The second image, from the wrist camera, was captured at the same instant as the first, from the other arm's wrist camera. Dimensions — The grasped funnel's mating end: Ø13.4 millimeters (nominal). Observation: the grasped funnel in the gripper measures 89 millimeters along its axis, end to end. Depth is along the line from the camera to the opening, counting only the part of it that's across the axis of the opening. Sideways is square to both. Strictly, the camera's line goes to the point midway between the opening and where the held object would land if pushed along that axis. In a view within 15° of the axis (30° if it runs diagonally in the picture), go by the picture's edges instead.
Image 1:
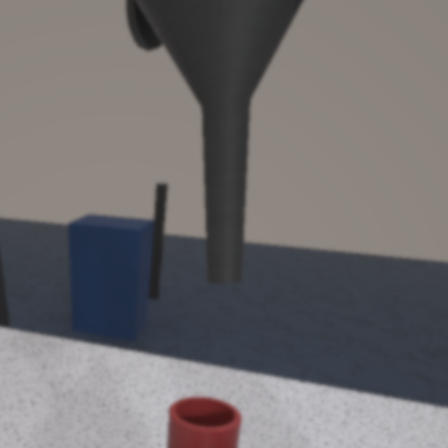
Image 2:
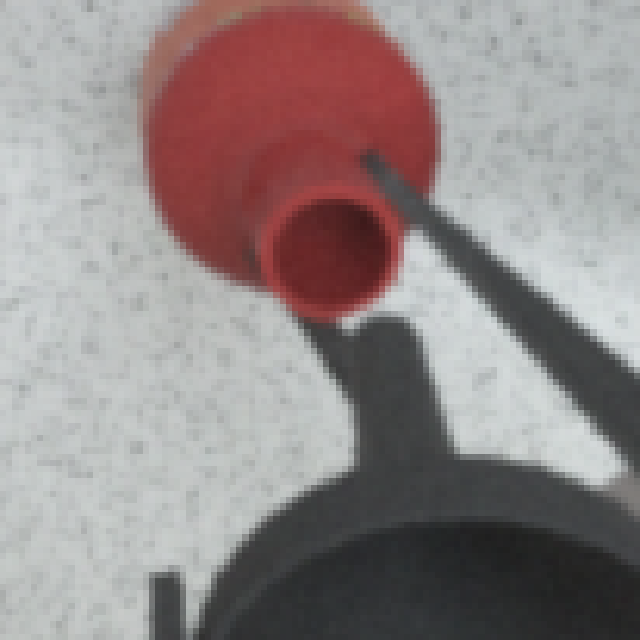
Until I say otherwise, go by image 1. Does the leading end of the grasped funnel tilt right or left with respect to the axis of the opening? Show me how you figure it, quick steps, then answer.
Leading end at (224, 281)
50 mm back along its center line: (225, 99)
If it were straight, that would be at (242, 95)
The difference has a component of 16.6 px left
At about 3.78 px/mm, that's 16.6 / 3.78 = 4.4 mm
Its rear end leans asin(4.4 / 50) = 5° that way, so its leading end points right
Answer: Right
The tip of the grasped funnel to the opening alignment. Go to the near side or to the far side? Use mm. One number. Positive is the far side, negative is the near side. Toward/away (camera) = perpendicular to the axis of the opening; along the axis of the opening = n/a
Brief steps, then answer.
Image 1: leading end at (224, 281), opening at (204, 411)
Image 2: leading end at (385, 345), opening at (331, 254)
Let g be the gap along the axis, d the offset away from image 1's camera, and s the offset to the right in image 1
s ≈ 2.5 mm
In image 1 it looks 41.7 mm out along the axis: 0.88 g + 0.47 d = 41.7
In image 2 it looks 15.4 mm out along the axis: 0.38 g - 0.92 d - 0.08 s = 15.4
Solving: g = 46.2 mm, d = 2.1 mm
Answer: -2.1
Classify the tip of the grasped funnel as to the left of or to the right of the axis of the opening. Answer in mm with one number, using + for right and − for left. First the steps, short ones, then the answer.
Leading end at (224, 281), opening at (204, 411)
Gap along the axis ≈ 46.2 mm
Pushed straight in, it lands at (212, 410)
Its miss has a component of 7.1 px right
Scale that way ≈ 2.85 px/mm
Offset = 7.1 / 2.85 = 2.5 mm
Answer: 2.5
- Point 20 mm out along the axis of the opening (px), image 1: (209, 359)
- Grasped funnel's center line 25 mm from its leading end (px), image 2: (399, 424)
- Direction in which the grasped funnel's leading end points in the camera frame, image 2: [0.10, -0.32, 0.94]
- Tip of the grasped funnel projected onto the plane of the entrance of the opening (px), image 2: (339, 238)
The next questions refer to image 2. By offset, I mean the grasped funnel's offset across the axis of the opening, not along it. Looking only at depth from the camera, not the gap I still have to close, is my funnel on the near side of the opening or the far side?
It's on the near side.
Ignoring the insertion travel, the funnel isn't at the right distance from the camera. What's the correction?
Move it farther from the camera.
